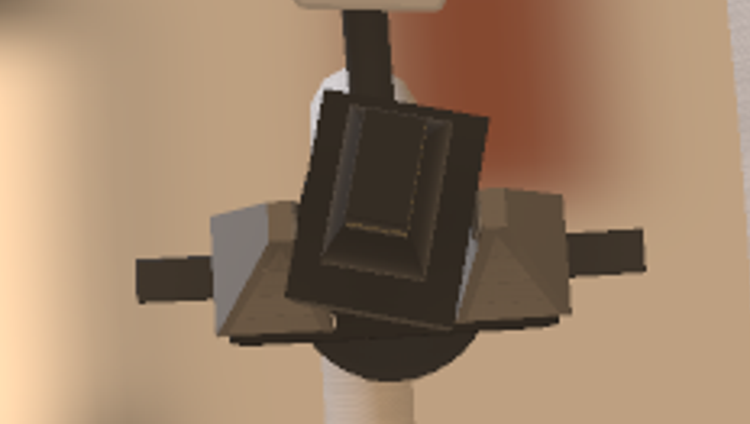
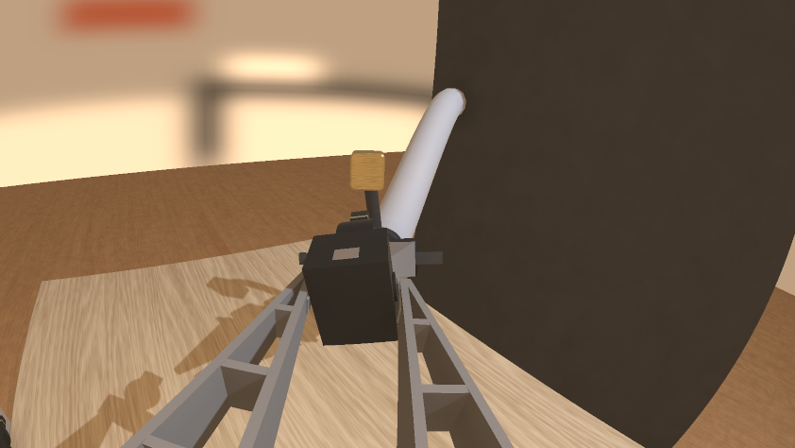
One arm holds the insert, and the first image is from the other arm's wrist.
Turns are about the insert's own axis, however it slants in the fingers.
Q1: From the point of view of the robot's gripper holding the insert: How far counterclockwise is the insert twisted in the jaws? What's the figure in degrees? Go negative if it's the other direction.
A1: 14
